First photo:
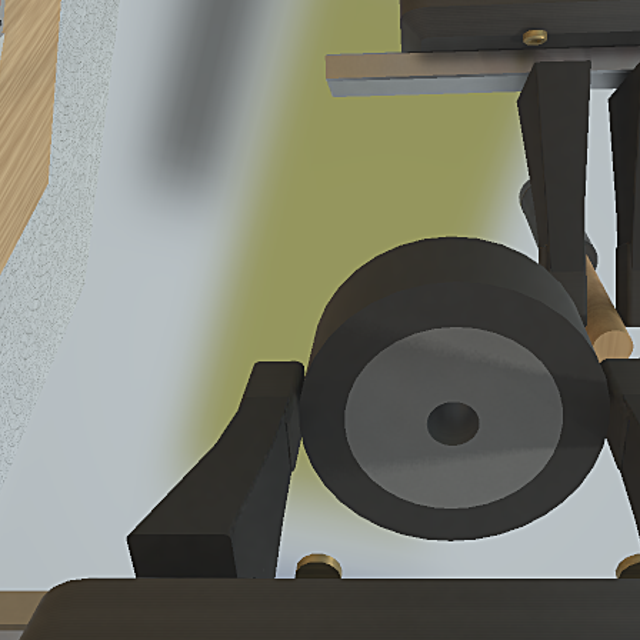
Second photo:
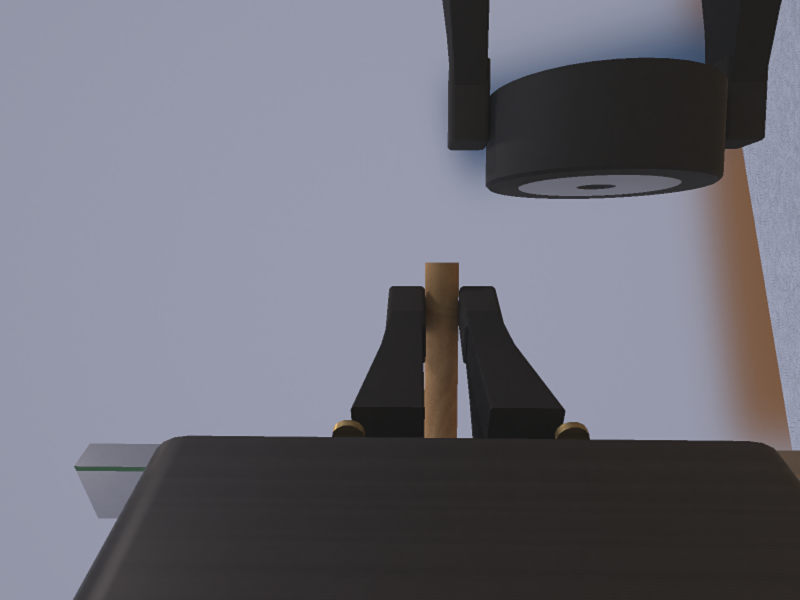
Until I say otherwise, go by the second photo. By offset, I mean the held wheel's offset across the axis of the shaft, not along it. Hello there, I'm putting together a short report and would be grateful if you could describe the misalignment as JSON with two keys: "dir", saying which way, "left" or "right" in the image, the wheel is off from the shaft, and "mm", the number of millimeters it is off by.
{"dir": "right", "mm": 38}
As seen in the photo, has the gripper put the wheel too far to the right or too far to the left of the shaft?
It has put it too far to the right.
